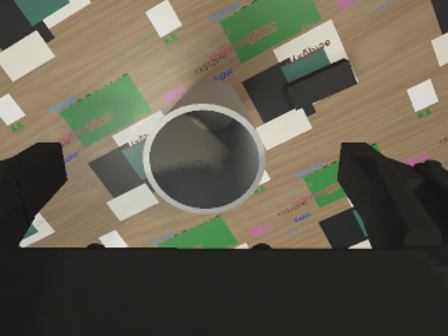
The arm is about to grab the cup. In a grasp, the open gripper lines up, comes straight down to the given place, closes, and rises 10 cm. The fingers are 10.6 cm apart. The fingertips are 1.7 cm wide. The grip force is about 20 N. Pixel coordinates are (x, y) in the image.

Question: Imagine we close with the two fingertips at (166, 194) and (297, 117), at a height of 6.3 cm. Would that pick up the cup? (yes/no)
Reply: yes
